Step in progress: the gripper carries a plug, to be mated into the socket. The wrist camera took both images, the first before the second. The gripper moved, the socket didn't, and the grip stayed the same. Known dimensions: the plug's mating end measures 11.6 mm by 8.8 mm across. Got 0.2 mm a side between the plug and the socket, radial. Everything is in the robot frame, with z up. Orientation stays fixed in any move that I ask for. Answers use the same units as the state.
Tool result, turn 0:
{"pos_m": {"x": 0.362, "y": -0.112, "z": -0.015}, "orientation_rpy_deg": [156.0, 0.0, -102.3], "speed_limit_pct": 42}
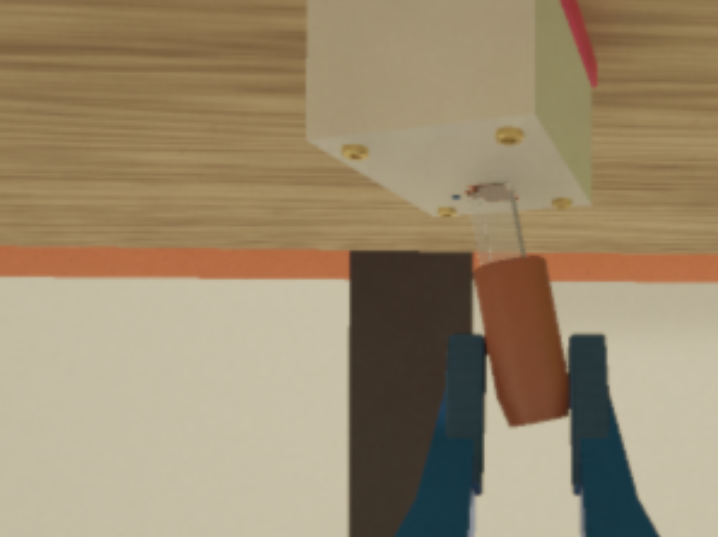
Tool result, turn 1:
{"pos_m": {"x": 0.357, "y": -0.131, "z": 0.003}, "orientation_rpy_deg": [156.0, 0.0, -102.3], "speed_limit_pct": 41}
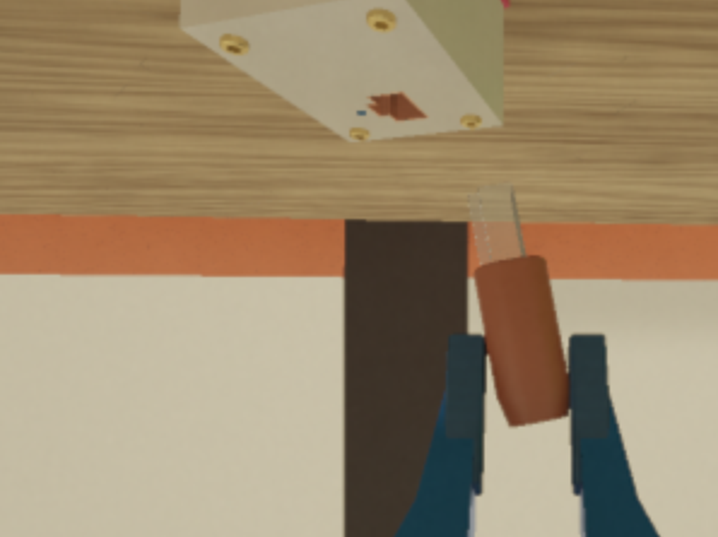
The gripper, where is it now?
{"x": 0.357, "y": -0.131, "z": 0.003}
